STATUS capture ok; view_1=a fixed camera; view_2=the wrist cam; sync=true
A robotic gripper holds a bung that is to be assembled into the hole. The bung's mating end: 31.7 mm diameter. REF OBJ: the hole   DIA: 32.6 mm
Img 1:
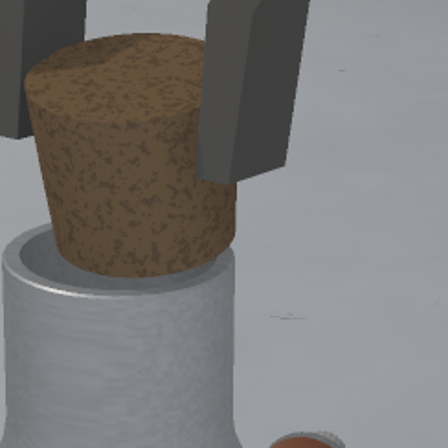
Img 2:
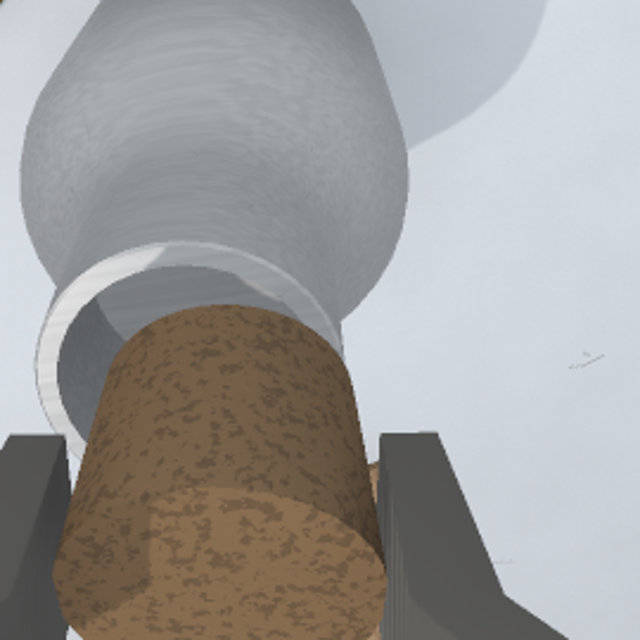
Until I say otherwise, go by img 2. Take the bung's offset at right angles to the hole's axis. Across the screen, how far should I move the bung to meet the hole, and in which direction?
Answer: 5.0 mm to the left

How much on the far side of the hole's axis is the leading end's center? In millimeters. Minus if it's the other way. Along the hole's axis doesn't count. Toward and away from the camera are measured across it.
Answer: -0.9

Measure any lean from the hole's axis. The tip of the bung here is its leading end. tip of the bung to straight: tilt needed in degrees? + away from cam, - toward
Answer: +9°

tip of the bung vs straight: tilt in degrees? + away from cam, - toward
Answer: -9°
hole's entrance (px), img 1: (118, 253)
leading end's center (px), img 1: (146, 234)
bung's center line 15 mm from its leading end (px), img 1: (138, 152)
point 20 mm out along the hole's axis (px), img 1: (118, 138)
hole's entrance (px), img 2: (188, 384)
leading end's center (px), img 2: (229, 402)
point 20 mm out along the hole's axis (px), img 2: (176, 489)
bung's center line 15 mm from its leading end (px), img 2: (224, 499)
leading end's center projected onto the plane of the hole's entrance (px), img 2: (230, 382)
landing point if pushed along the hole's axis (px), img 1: (146, 259)

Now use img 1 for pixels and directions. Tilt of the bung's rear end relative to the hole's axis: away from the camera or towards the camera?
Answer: towards
